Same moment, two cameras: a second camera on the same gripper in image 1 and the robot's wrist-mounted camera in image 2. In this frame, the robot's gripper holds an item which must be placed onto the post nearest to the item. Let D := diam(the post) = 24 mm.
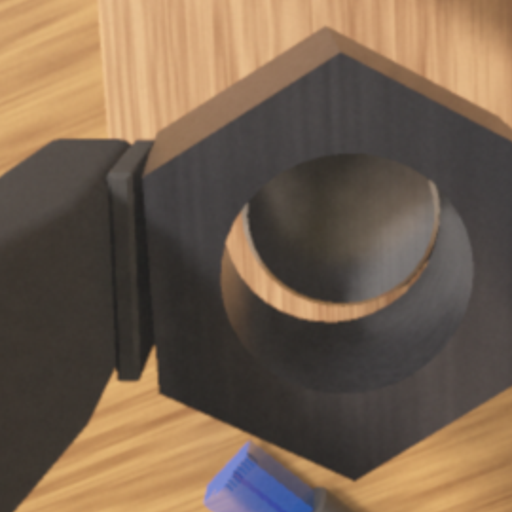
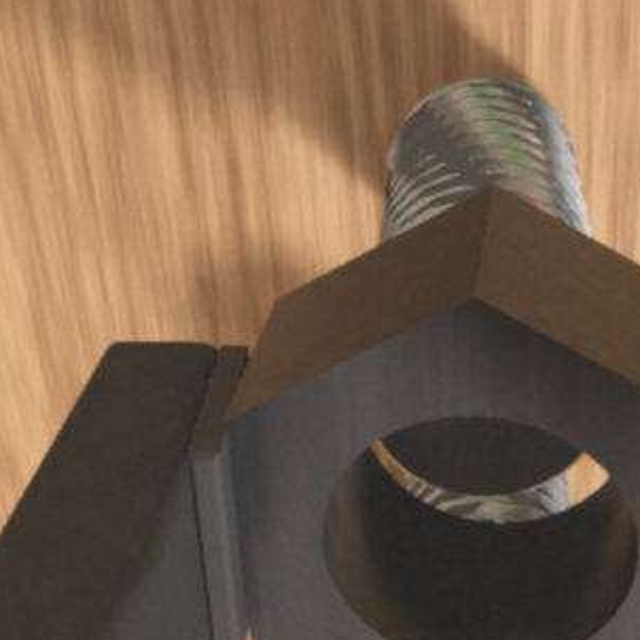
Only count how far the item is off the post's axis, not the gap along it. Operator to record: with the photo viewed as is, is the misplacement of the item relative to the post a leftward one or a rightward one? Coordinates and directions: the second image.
Rightward
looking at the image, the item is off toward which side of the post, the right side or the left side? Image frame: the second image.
the right side
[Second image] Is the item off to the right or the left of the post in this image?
The right
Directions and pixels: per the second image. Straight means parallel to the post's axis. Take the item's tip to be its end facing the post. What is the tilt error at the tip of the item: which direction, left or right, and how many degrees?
Right, 5°
